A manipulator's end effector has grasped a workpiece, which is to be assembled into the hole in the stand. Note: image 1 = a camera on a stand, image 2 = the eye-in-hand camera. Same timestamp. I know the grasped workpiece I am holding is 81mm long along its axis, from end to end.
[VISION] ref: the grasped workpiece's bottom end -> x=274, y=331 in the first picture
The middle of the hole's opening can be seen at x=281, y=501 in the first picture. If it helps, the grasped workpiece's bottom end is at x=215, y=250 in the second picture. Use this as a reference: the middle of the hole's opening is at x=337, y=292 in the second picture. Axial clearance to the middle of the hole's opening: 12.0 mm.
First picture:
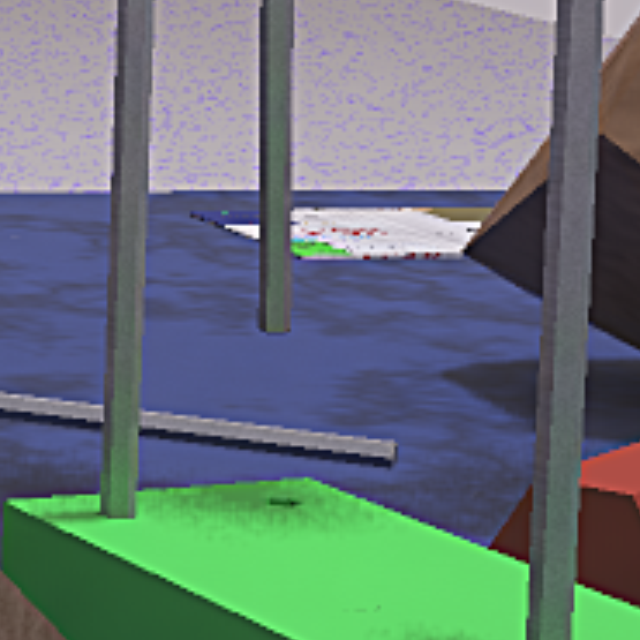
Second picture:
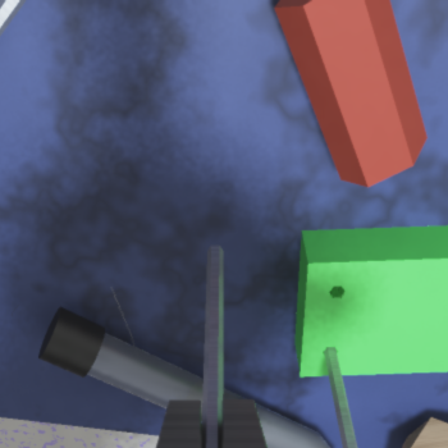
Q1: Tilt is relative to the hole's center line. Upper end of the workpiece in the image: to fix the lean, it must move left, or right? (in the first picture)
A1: right

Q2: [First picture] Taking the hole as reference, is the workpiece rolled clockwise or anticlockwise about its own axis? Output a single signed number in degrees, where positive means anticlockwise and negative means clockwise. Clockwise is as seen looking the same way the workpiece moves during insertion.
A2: -2

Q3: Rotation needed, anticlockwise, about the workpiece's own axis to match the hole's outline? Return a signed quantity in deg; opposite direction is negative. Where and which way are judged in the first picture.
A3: 2

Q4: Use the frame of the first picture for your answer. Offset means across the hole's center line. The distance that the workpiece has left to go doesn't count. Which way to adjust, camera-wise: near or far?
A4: Near.

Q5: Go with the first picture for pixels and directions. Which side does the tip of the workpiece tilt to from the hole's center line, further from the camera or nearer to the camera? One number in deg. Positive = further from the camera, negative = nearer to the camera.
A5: 0

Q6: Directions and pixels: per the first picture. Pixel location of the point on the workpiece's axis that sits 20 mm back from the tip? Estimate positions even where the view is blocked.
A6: x=275, y=172

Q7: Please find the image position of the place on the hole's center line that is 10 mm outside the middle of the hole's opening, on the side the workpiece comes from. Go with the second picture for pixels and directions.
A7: x=342, y=313

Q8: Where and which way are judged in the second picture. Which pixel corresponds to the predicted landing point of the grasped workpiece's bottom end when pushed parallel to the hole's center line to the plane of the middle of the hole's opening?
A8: x=214, y=226

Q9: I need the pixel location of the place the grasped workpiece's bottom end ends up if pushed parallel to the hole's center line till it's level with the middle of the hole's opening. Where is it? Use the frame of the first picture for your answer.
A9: x=271, y=425

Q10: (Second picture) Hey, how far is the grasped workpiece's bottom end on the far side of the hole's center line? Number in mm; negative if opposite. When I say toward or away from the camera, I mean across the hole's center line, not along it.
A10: -26.2

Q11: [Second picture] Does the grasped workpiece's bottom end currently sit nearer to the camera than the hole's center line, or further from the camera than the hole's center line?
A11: Nearer
